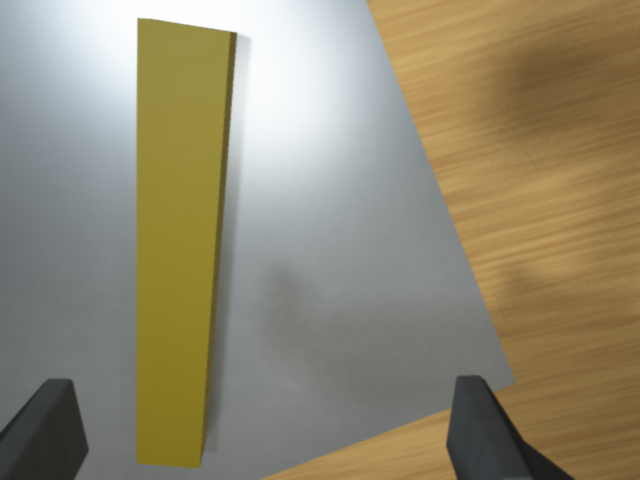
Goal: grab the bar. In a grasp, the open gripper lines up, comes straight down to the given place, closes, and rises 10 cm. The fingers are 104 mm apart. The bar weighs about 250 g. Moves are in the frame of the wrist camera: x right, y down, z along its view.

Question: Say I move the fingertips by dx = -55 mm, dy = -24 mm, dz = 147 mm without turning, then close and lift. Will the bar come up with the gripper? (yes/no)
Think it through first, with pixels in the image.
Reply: Open fingertips: (111, 282) and (290, 282)
Their height above the table: 9 mm
Way in: clear.
The fingers overlap it by 16 mm from their tips.
Width at the pads: 42 mm
Once gripped, the pads press on it head-on.
Weight: about 250 g
Center of mass: (179, 278), 5 mm horizontally from the middle of where it's gripped
The pads can hold that.
Answer: yes

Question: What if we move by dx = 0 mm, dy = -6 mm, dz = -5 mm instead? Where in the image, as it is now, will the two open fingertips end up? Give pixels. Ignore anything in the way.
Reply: (72, 402) and (455, 398)
